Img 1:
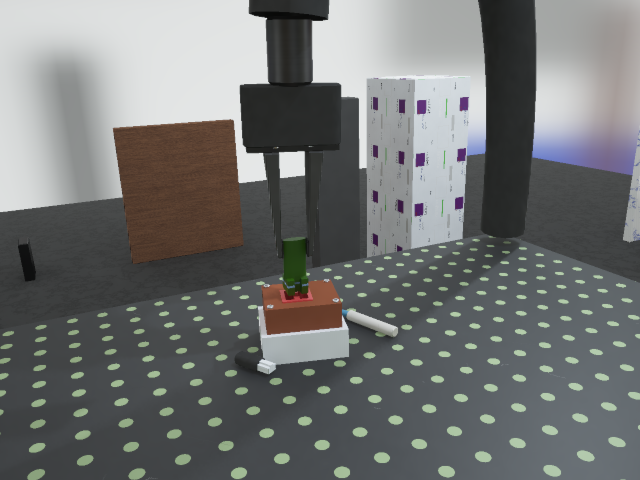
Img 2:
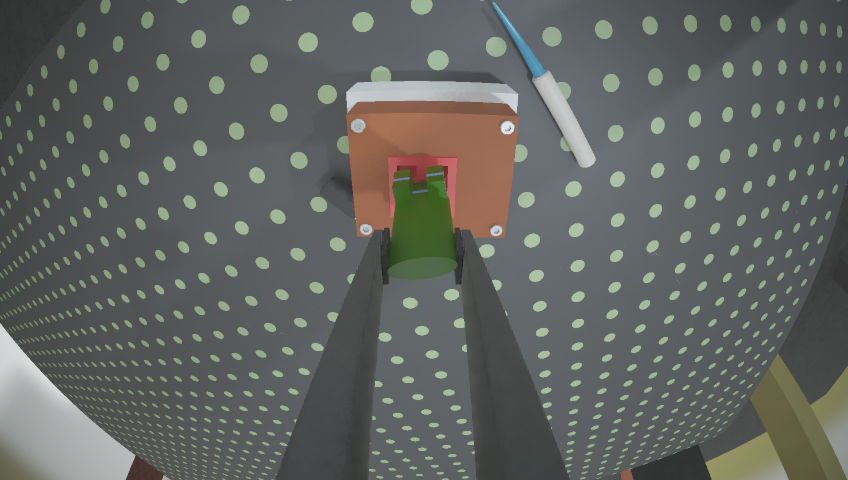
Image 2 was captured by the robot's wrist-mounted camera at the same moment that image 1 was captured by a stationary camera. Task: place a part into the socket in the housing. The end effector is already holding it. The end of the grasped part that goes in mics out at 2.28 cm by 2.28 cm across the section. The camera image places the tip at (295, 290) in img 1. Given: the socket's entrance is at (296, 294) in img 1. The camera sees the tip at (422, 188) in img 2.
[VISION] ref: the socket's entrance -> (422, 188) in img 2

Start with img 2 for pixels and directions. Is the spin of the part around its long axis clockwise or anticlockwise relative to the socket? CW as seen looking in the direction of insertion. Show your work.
Across its tip, its midline runs from (400, 191) to (444, 185)
Matched to the socket, that would run from (399, 188) to (444, 188)
So it's rolled about 9° anticlockwise
Final answer: Anticlockwise
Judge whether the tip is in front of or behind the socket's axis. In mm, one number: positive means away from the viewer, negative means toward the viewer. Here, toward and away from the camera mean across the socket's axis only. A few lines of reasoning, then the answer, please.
Img 2: tip at (422, 188), socket at (422, 188)
Img 1: tip at (295, 290), socket at (296, 294)
Let g be the gap along the axis, d the offset away from img 2's camera, and s the offset to the right in img 2
s ≈ -0.1 mm
In img 2 it looks -0.2 mm out along the axis: 0.43 g + 0.9 d = -0.2
In img 1 it looks 4.6 mm out along the axis: 0.92 g - 0.4 d + 0.03 s = 4.6
Solving: g = 4.1 mm, d = -2.2 mm
Final answer: -2.2
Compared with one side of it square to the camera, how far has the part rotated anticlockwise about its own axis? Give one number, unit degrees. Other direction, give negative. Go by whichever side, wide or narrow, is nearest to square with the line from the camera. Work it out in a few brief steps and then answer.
Across its tip, its midline runs from (400, 191) to (444, 185)
Square to the camera, that would run from (399, 188) to (444, 188)
So it's rolled about 9° anticlockwise
Final answer: 9
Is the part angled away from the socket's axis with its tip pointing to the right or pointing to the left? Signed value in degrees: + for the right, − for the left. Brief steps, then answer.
Tip at (422, 188)
50 mm back along its center line: (422, 251)
If it were straight, that would be at (419, 246)
The difference has a component of 2.3 px to the right
At about 2.71 px/mm, that's 2.3 / 2.71 = 0.8 mm
Its back end leans asin(0.8 / 50) = 1° that way, so its tip points to the left
Final answer: -1
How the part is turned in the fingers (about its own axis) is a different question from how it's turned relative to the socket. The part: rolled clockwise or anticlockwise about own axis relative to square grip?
Anticlockwise
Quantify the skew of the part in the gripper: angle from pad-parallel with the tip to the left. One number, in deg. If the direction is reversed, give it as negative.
0
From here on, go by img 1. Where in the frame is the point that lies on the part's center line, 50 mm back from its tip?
(294, 247)
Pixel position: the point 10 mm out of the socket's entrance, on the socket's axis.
(295, 286)
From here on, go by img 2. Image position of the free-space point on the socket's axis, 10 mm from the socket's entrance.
(422, 197)
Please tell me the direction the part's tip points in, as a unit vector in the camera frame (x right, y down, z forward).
[0.00, -0.59, 0.81]
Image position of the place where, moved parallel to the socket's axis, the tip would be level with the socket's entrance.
(422, 184)
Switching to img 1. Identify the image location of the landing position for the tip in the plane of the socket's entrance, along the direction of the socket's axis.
(295, 293)
